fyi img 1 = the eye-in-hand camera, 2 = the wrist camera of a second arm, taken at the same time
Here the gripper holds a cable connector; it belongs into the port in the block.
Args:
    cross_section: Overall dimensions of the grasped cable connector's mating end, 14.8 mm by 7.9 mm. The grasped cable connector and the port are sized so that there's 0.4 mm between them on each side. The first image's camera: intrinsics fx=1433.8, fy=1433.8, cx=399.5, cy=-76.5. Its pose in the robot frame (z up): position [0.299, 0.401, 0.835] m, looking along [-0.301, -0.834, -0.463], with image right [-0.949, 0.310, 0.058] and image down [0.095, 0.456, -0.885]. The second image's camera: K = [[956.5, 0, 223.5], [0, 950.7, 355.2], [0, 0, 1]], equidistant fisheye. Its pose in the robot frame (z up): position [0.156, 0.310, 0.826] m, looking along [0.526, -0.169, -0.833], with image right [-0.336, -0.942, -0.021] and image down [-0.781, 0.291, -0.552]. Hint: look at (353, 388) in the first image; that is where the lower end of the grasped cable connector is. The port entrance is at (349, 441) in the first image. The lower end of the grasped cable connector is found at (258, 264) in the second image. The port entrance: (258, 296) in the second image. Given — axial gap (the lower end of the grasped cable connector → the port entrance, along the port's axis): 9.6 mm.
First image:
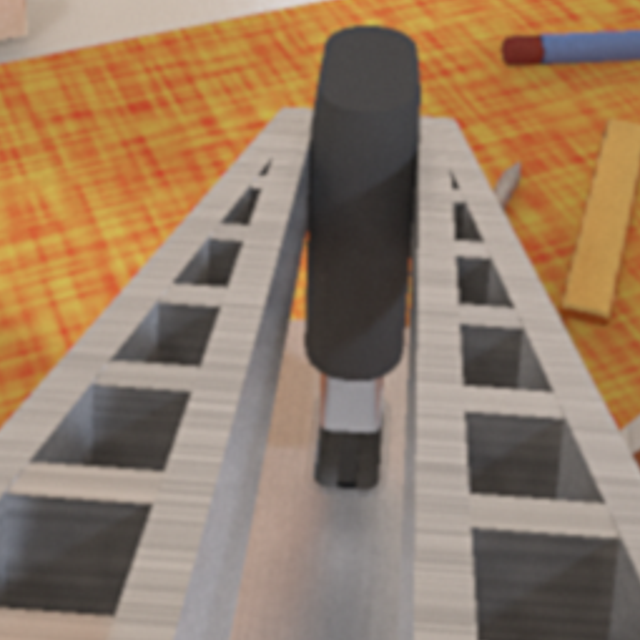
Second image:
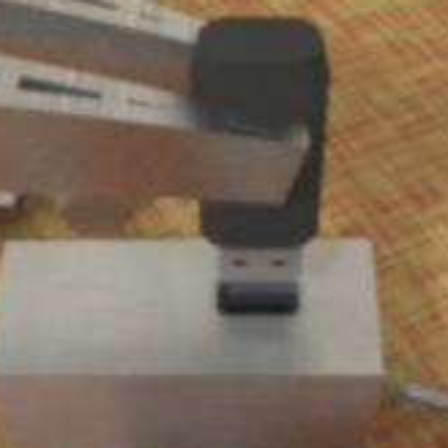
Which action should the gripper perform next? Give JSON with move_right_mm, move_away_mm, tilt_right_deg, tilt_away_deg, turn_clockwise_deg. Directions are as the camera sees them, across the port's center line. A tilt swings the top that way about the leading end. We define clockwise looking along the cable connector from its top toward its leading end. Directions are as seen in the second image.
{"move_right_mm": 0.0, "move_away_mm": 0.1, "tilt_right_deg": 0, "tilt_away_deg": 0, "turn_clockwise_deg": 0}
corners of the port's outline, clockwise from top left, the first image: (322, 395), (384, 399), (379, 491), (311, 486)
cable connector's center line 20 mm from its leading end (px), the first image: (359, 268)
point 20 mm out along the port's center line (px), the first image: (356, 327)
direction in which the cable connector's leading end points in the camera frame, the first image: [-0.05, 0.88, 0.47]
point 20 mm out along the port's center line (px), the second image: (259, 225)
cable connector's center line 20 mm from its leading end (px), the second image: (259, 185)
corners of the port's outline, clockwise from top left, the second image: (216, 278), (299, 278), (301, 315), (215, 315)
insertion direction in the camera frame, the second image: [0.02, 0.55, 0.83]
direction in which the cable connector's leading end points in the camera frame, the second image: [0.03, 0.56, 0.83]
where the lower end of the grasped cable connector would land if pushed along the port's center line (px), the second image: (258, 296)
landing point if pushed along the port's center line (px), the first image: (350, 441)
